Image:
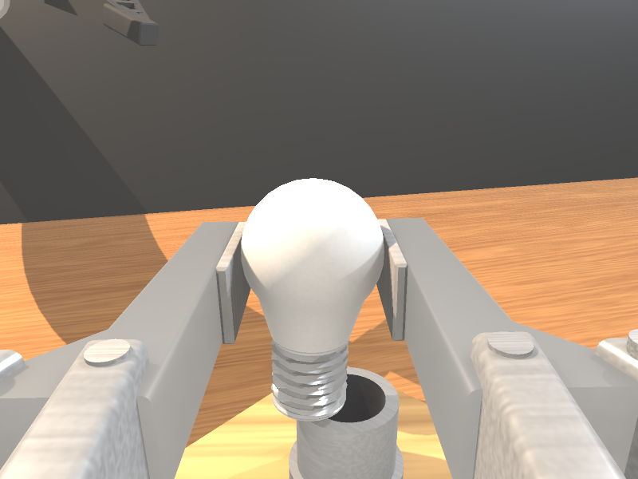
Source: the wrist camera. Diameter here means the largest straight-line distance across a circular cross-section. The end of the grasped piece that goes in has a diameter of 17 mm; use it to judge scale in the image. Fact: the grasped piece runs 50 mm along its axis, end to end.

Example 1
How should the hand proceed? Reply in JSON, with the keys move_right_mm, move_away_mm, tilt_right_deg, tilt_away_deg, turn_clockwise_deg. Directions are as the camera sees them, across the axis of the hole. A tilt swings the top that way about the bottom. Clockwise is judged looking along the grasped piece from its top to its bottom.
{"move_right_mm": 8.8, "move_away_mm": 3.6, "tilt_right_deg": -2, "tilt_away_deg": 0, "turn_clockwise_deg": 0}
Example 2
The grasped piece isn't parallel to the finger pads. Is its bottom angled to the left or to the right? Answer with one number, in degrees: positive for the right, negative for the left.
-3
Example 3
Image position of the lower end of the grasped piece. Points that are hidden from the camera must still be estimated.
(308,398)
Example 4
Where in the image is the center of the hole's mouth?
(347,396)
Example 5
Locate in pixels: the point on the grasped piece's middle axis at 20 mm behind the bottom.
(310,318)
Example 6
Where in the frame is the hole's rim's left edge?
(308,396)
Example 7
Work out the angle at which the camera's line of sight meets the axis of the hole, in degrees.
53
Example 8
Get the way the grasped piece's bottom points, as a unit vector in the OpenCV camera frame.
[-0.03, 0.95, 0.32]
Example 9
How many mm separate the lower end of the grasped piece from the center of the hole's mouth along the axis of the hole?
2.1 mm
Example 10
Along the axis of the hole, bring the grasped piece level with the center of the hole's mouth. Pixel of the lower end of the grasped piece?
(308,406)
